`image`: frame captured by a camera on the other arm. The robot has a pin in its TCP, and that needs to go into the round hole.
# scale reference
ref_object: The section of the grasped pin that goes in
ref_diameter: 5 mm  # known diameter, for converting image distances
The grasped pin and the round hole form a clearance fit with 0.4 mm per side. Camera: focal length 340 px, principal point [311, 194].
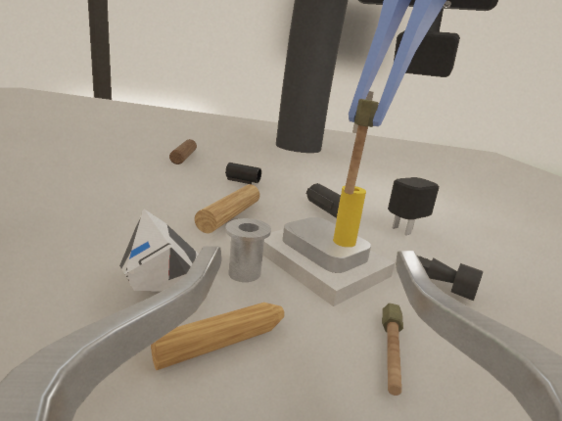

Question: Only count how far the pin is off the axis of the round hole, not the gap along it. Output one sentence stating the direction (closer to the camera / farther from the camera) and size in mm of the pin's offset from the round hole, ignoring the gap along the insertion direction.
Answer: The pin is 9.9 mm closer to the camera.
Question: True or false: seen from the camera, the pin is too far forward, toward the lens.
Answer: True
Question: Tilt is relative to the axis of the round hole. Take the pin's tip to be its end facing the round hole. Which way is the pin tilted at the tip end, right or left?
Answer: Left
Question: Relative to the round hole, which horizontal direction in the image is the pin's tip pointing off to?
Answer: Left
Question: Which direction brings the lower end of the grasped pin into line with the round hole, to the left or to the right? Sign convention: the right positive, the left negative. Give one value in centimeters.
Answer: +0.26
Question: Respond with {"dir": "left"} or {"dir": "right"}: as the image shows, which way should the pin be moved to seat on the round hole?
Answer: {"dir": "right"}
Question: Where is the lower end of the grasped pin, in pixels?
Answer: [348, 192]
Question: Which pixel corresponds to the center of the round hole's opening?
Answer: [354, 189]
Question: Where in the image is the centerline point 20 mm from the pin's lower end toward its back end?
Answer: [356, 155]
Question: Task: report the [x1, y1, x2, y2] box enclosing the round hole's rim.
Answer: [349, 187, 359, 190]
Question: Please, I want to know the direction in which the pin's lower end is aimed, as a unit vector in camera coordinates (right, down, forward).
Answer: [-0.17, 0.93, 0.32]
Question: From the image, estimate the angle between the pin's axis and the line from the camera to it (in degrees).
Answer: 73
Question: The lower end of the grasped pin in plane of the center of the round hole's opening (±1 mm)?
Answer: yes
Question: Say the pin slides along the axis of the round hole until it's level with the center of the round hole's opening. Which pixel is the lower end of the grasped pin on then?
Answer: [348, 193]
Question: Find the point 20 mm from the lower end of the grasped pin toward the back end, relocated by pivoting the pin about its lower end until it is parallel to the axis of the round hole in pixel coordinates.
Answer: [355, 155]
